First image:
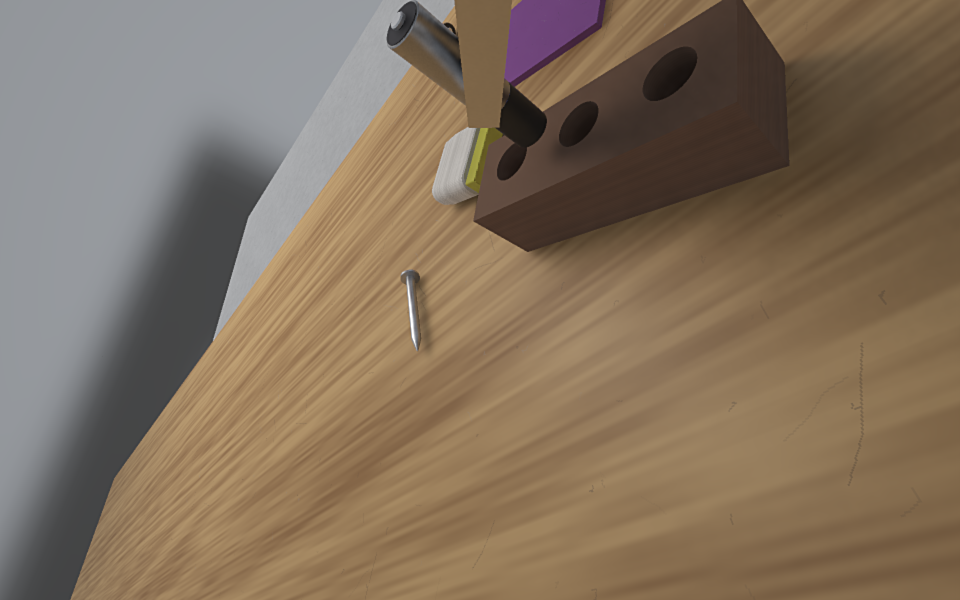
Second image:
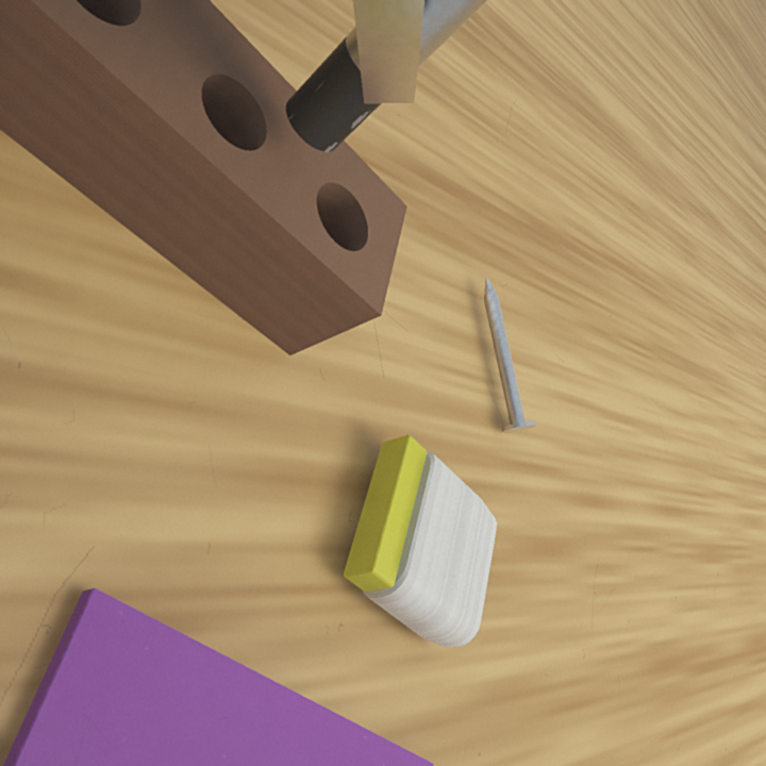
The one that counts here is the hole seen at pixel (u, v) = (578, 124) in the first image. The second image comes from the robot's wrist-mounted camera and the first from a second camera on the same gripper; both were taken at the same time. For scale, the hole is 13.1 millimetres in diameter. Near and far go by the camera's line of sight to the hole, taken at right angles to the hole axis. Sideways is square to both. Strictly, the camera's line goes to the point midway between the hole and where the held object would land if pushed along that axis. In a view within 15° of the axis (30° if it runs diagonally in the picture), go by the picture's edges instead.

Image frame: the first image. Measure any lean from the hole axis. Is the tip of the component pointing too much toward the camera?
No
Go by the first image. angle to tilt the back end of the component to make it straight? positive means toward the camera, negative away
-10°
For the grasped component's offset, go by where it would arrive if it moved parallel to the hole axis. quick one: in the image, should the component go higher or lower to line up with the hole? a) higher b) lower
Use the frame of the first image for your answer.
a
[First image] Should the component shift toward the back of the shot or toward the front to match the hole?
Toward the front
